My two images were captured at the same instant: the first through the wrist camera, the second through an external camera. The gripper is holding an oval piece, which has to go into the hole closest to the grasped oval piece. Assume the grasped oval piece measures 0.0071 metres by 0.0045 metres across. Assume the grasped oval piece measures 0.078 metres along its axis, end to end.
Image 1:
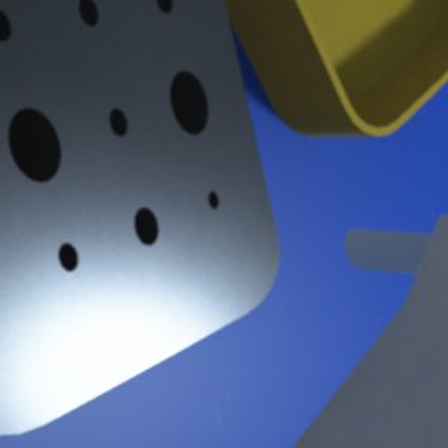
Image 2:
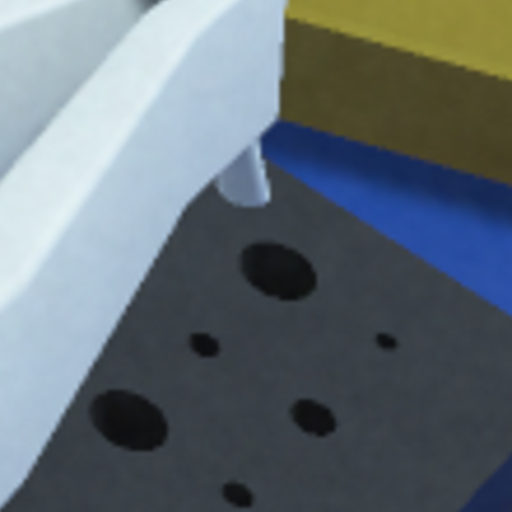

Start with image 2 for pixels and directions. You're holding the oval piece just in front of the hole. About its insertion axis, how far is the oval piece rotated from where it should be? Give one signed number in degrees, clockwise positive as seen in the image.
-12.7°

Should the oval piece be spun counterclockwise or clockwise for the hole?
Clockwise

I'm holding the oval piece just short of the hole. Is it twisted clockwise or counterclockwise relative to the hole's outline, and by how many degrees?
Counterclockwise, 12.7 degrees.

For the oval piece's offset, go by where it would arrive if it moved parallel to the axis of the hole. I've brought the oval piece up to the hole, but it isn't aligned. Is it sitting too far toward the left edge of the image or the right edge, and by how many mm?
The left edge, 2.3 mm

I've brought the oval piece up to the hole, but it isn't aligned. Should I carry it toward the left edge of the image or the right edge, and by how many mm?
The right edge, 2.3 mm

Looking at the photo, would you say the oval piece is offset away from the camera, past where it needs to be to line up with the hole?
No

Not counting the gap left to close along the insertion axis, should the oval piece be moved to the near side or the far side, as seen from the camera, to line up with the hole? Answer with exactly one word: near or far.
far
